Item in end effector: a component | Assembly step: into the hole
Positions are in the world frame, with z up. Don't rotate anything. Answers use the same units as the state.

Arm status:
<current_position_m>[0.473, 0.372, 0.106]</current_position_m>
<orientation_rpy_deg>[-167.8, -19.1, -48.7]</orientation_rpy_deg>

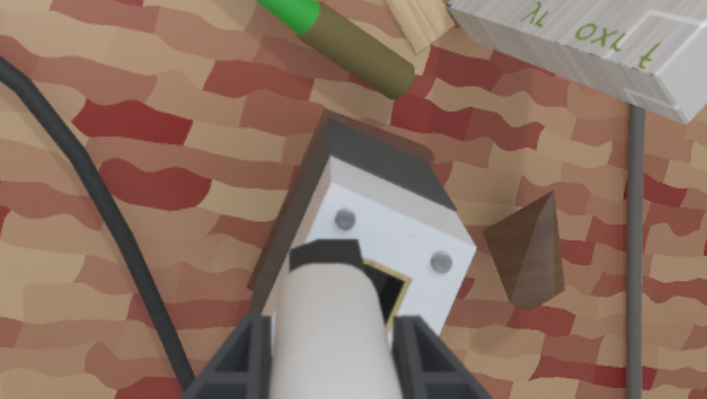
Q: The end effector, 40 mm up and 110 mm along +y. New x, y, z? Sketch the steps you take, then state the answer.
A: Now at [0.473, 0.372, 0.106]
Move by [0.000, 0.110, 0.040]
x: 0.473 + 0.000 = 0.473
y: 0.372 + 0.110 = 0.482
z: 0.106 + 0.040 = 0.146
Answer: [0.473, 0.482, 0.146]
